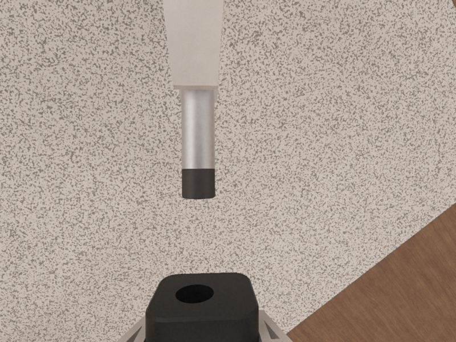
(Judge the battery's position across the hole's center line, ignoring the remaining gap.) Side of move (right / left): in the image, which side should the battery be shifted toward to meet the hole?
Left
